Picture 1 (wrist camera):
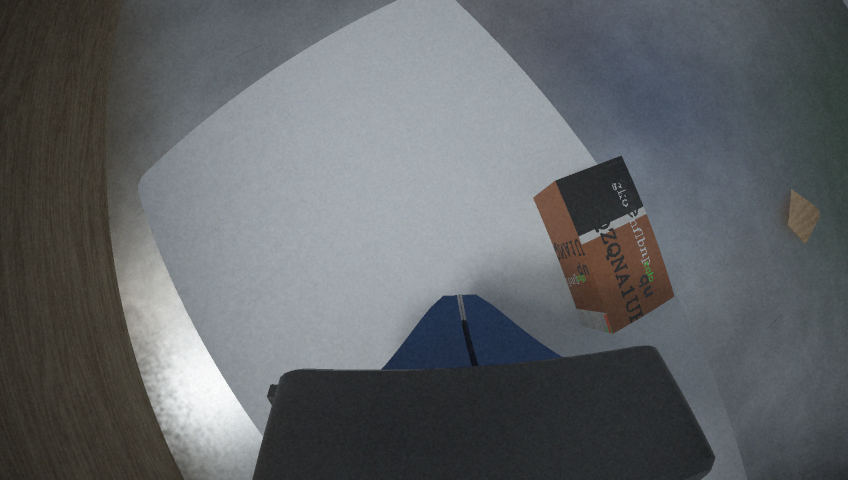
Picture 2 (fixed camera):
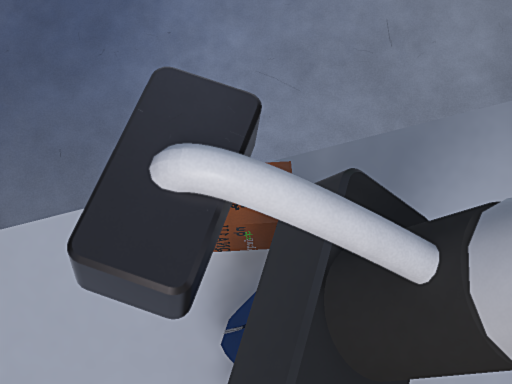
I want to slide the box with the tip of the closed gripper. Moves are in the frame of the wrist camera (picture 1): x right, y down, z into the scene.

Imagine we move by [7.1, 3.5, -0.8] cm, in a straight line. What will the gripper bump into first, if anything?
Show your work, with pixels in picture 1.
Path of the gripper's tip: [458, 305] to [610, 377]
Height above the table: 1.2 cm to 1.7 cm
Nothing is in the way.
Answer: Nothing

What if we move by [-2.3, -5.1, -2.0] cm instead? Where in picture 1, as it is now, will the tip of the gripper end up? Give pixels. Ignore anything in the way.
[400, 176]

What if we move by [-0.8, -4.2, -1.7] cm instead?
[440, 199]

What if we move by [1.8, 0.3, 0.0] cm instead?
[499, 312]

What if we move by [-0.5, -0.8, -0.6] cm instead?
[448, 289]
